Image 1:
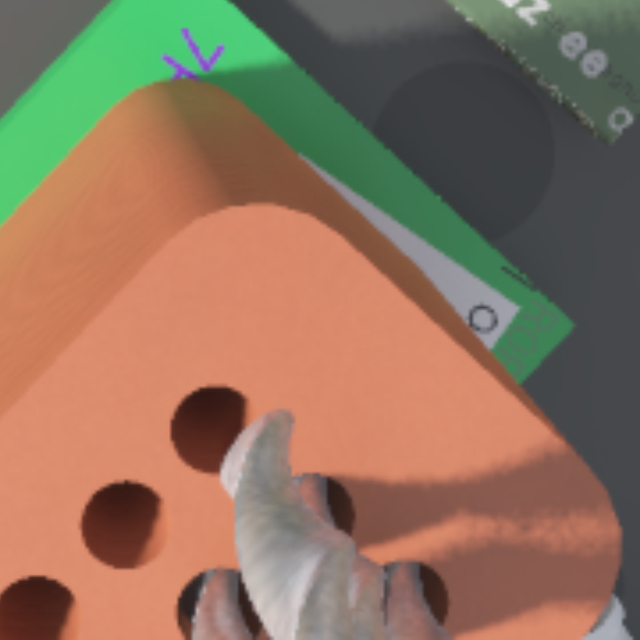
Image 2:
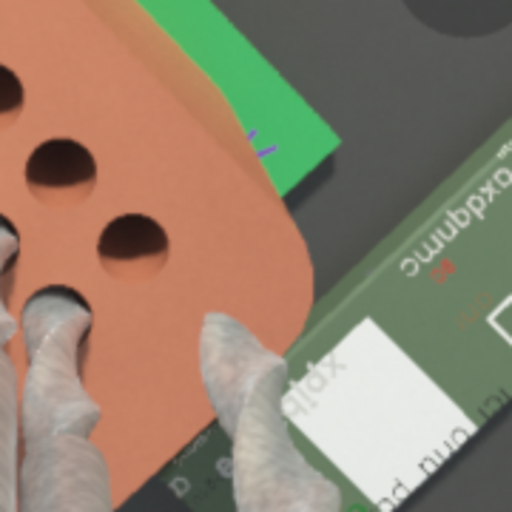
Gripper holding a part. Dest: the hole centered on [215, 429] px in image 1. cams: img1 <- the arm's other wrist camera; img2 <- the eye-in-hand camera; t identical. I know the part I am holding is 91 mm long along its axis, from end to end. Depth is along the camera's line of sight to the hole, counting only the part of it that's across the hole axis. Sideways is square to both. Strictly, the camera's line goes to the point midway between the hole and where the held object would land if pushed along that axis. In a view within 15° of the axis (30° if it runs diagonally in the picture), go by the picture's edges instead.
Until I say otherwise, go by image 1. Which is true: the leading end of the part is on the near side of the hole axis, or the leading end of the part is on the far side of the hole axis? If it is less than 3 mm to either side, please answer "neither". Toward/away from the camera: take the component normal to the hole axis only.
Near side
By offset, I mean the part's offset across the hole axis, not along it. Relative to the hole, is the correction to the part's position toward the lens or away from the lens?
Away from the lens
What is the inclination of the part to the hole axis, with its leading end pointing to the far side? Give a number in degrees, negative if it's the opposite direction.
0
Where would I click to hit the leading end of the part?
(257, 449)
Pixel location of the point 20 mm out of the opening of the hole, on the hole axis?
(259, 552)
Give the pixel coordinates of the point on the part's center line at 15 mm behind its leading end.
(299, 560)
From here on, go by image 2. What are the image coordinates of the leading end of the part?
(235, 342)
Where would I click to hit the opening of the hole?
(133, 248)
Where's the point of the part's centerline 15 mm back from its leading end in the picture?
(265, 433)
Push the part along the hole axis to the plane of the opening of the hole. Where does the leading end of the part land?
(204, 251)
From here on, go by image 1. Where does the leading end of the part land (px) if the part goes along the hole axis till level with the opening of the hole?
(213, 342)
